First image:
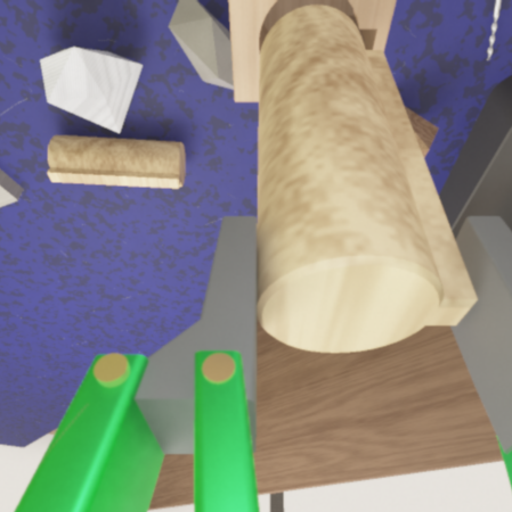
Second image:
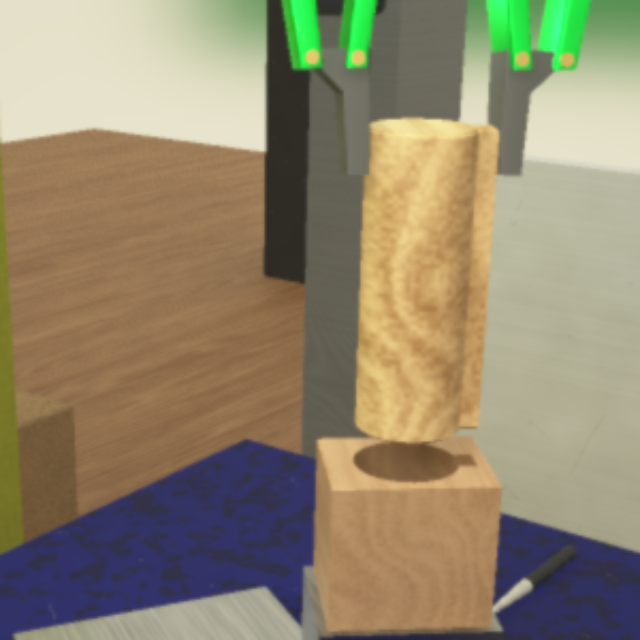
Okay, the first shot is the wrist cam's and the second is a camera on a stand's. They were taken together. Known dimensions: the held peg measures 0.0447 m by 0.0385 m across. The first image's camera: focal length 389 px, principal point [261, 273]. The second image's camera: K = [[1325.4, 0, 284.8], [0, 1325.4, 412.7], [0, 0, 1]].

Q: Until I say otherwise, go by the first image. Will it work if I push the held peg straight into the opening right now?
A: Yes. It's lined up and straight, so push it straight in.
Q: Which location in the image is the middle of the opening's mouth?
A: [308, 44]
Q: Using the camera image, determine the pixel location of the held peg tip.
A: [310, 62]
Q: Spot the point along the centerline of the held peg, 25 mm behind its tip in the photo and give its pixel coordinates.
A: [316, 98]
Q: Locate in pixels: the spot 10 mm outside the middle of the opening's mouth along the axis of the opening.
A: [310, 56]
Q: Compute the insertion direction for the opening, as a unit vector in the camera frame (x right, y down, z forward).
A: [0.00, -0.81, 0.59]
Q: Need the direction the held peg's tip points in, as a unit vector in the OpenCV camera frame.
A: [0.00, -0.81, 0.59]
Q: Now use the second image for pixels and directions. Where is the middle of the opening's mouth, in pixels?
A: [405, 461]
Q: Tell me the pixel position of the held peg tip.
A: [407, 426]
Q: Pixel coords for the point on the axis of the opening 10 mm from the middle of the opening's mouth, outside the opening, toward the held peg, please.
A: [407, 436]
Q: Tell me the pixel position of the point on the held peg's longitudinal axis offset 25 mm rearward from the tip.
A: [410, 361]
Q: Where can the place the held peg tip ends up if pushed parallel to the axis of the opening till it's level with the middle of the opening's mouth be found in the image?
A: [405, 461]
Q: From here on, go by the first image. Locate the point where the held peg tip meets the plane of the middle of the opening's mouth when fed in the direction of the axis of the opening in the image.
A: [308, 44]
